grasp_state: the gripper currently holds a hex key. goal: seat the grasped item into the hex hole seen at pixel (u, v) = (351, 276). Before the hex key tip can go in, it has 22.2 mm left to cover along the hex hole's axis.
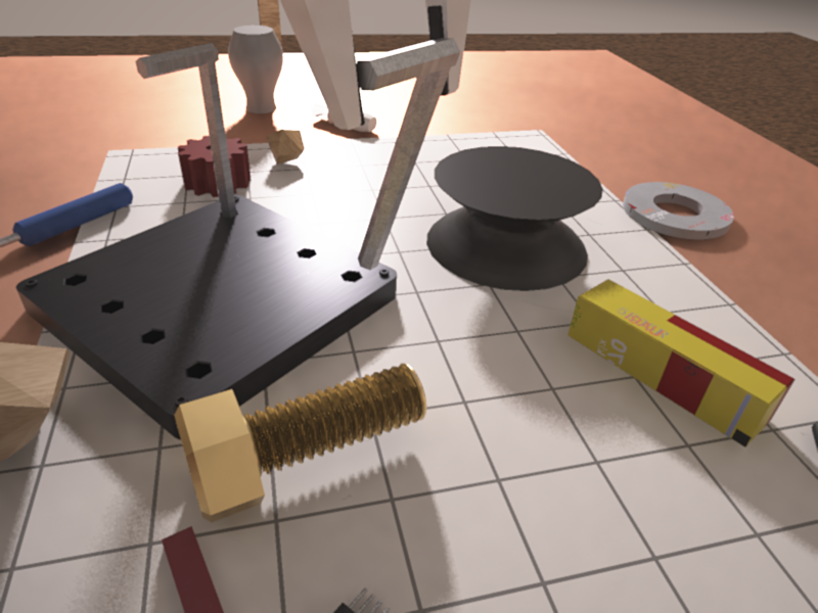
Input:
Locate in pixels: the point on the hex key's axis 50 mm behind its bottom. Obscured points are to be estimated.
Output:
[404, 154]
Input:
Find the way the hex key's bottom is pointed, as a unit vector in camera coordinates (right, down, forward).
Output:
[-0.29, 0.62, 0.73]
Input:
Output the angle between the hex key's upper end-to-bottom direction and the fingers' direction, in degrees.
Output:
30 degrees
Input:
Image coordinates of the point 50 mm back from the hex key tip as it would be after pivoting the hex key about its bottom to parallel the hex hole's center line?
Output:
[367, 132]
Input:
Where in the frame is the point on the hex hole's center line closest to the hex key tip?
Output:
[351, 230]
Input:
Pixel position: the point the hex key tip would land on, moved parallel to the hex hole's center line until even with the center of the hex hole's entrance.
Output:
[366, 310]
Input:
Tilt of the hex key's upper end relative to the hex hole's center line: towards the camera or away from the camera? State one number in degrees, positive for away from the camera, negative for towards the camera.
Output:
-13
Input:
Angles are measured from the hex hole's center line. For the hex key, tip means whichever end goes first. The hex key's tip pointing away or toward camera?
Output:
away
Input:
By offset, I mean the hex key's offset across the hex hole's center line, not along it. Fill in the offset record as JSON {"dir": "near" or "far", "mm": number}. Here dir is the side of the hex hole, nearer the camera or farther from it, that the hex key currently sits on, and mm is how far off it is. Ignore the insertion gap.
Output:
{"dir": "near", "mm": 24.2}
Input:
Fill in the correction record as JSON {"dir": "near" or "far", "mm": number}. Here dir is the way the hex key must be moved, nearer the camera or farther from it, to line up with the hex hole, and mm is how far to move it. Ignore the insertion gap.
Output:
{"dir": "far", "mm": 24.2}
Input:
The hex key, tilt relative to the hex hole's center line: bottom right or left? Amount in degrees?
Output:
left, 13 degrees
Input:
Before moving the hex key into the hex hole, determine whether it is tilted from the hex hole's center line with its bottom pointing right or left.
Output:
left
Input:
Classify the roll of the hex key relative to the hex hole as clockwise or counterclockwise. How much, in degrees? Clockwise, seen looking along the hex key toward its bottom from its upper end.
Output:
clockwise, 2 degrees
